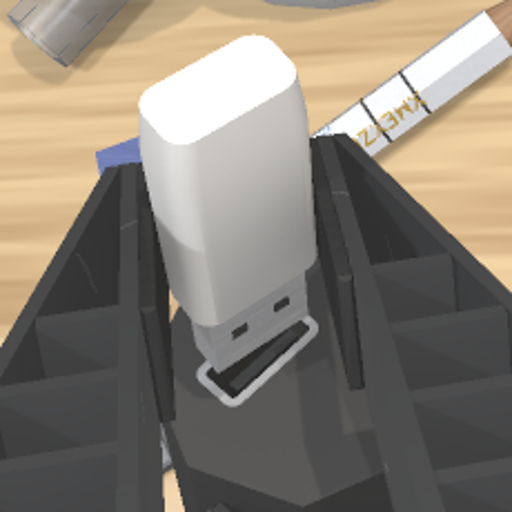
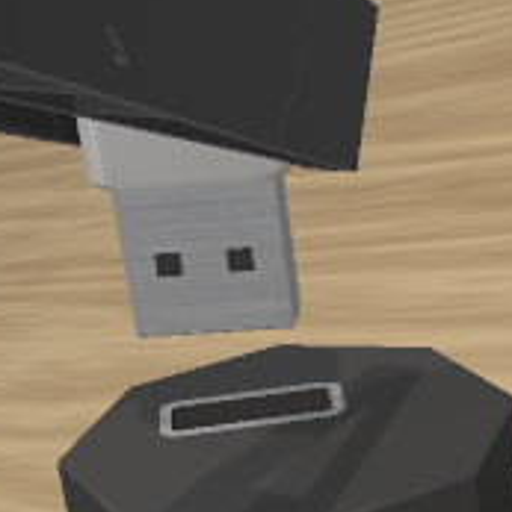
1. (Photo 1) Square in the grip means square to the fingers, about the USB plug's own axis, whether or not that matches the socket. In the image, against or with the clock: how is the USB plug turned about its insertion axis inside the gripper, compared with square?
against the clock

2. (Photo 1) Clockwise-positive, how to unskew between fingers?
+27°

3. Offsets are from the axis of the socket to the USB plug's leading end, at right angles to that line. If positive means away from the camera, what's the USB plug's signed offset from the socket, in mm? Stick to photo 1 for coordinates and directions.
-2 mm

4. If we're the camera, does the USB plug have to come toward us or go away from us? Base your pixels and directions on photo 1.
away from us

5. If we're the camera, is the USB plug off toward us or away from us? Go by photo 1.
toward us

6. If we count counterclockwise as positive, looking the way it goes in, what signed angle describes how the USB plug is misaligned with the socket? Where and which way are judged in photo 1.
-10°
